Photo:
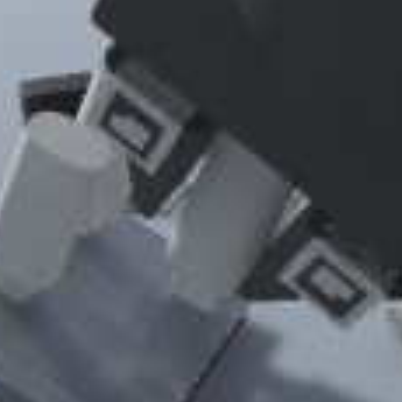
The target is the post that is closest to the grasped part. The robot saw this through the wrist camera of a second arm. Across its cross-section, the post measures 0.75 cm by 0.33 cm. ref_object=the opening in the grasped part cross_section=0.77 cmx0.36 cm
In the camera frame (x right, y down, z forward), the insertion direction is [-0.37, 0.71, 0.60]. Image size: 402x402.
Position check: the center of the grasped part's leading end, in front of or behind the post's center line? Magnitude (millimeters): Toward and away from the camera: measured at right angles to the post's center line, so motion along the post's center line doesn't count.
Behind, 1 mm

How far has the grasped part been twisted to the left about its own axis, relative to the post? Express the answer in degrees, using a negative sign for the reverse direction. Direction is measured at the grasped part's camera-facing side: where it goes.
0

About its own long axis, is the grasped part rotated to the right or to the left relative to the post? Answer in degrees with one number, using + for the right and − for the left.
0

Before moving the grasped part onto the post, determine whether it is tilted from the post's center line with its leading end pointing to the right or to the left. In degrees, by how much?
Right, 3°

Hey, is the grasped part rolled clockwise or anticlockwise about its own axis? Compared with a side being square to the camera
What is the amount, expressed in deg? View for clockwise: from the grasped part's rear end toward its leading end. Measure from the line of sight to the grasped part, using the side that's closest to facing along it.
Clockwise, 8°
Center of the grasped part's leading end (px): (194, 294)
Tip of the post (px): (184, 303)
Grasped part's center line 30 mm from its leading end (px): (239, 196)
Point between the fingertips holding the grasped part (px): (211, 232)
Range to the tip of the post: 27.4 cm
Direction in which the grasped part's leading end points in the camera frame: [-0.32, 0.74, 0.60]
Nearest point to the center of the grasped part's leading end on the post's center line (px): (189, 294)
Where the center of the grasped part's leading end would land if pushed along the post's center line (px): (189, 303)
